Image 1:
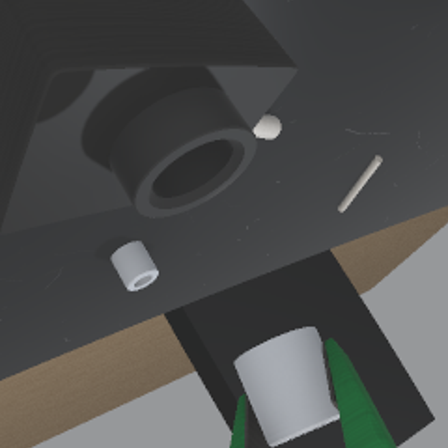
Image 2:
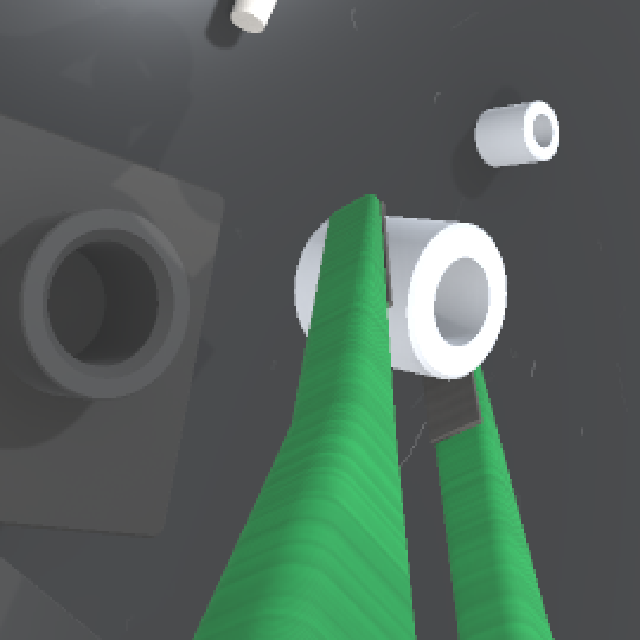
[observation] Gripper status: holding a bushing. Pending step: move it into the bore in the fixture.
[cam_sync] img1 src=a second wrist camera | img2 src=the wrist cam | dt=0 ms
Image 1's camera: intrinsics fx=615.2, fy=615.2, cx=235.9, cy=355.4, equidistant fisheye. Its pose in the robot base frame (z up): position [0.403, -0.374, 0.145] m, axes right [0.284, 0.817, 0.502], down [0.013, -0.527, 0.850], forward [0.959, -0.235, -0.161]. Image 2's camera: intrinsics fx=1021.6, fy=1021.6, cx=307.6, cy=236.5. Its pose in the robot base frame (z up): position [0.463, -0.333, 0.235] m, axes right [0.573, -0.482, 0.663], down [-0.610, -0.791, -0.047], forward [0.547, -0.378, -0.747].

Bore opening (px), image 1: (197, 175)
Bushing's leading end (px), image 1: (275, 346)
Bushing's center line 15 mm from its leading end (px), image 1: (300, 403)
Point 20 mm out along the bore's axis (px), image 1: (240, 243)
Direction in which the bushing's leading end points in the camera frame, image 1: [-0.39, -0.91, 0.18]
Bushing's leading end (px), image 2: (346, 283)
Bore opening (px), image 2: (111, 303)
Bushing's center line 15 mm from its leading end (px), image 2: (423, 295)
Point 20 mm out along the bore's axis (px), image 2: (178, 303)
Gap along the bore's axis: 41.4 mm
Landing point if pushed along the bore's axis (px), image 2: (187, 286)
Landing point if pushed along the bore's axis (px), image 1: (191, 208)
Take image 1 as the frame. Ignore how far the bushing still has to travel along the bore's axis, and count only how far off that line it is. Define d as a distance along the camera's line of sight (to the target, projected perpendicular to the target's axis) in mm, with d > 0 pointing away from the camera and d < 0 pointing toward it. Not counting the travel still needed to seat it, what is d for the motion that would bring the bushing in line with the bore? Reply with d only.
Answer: -14.9
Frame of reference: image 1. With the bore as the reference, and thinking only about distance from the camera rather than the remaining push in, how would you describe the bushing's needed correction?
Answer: Closer to the camera
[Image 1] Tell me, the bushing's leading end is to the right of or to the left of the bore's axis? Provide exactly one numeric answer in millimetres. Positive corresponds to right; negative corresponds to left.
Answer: -5.6
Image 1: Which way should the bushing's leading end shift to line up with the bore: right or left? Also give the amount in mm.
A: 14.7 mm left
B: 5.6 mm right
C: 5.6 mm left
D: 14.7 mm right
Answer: B
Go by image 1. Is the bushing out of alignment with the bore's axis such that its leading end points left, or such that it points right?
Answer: Right
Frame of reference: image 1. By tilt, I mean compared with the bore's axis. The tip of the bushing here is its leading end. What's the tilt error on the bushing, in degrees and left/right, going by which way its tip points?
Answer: 7° right
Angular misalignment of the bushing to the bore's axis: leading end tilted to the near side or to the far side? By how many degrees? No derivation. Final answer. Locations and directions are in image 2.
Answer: 2 degrees to the near side
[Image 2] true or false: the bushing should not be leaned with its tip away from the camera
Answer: false
